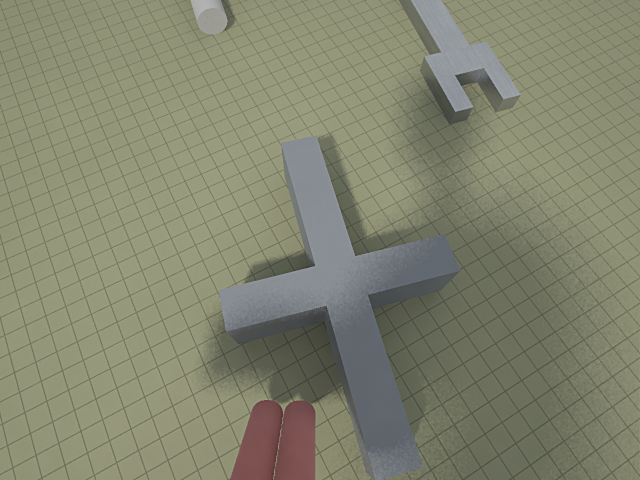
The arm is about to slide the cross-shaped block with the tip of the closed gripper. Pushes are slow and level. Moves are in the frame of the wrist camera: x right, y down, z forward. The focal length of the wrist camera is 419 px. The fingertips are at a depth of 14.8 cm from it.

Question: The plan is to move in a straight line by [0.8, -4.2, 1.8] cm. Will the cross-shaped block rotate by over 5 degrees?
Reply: Yes

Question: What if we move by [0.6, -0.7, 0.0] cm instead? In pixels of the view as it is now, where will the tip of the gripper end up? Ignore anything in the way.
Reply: [299, 392]
